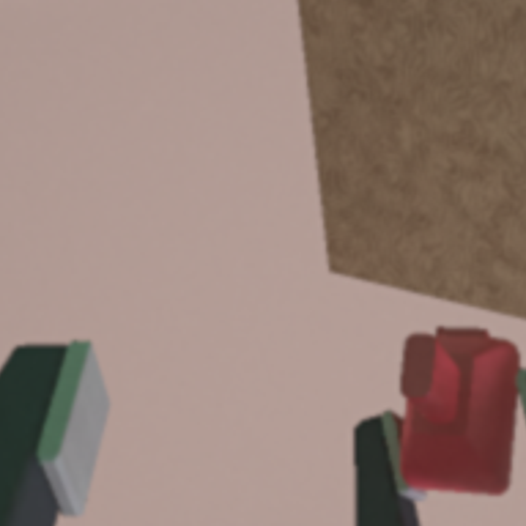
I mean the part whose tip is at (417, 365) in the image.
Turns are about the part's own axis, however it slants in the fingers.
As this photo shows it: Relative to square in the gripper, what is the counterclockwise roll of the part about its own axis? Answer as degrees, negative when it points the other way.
-20
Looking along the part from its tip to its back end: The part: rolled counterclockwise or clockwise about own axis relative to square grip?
Clockwise
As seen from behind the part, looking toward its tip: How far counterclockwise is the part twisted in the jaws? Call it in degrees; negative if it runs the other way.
20
